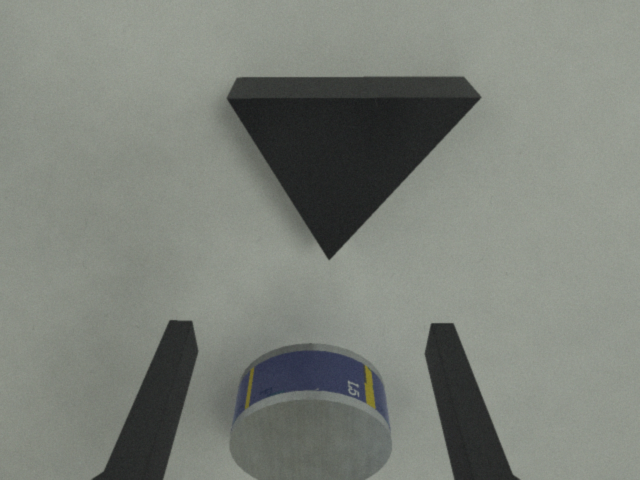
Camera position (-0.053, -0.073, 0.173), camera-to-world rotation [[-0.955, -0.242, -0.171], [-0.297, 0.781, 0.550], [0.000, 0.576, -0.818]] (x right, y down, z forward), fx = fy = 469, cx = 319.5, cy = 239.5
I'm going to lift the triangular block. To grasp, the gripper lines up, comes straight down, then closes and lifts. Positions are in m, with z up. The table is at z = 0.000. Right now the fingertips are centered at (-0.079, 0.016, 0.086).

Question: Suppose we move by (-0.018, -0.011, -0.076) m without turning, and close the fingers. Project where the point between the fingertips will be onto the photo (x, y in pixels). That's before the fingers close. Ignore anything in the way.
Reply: (367, 182)

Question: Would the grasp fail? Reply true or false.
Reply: true
